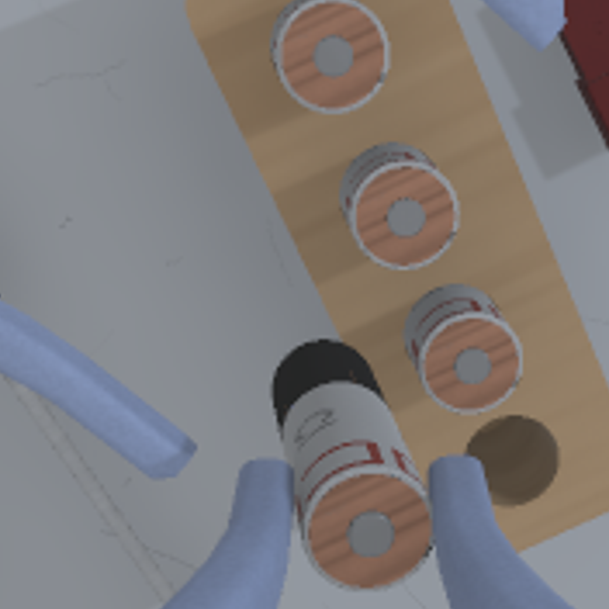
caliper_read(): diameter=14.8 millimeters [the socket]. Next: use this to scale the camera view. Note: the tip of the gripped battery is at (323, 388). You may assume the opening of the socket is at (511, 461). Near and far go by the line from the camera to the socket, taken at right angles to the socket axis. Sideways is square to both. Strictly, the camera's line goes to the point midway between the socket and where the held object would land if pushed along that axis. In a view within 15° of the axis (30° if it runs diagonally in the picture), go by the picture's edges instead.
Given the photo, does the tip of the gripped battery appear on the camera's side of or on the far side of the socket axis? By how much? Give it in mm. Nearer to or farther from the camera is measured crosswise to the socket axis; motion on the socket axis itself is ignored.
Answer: Camera's side, 25.2 mm
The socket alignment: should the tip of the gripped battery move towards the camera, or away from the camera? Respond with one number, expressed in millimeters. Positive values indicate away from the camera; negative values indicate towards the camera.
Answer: 25.2
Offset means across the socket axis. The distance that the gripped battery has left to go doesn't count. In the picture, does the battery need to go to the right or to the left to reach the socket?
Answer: It needs to go to the right.
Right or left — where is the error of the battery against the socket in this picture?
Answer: Left
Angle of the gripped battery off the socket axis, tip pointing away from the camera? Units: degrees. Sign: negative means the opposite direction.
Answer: -1
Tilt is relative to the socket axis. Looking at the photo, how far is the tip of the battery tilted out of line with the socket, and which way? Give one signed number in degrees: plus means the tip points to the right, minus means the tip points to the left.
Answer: -2°
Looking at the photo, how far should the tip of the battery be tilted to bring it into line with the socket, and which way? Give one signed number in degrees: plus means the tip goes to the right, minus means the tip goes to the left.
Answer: 2°
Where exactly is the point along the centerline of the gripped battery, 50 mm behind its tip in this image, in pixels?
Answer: (370, 531)
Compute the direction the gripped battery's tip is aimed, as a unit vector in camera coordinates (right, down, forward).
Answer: [-0.13, -0.33, 0.94]
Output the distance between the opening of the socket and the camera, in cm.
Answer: 21.2 cm
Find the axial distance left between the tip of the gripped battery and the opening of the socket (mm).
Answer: 11.4 mm
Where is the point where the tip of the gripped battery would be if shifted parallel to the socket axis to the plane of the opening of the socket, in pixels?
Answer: (318, 365)
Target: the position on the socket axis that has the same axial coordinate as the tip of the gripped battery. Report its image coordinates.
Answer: (526, 489)
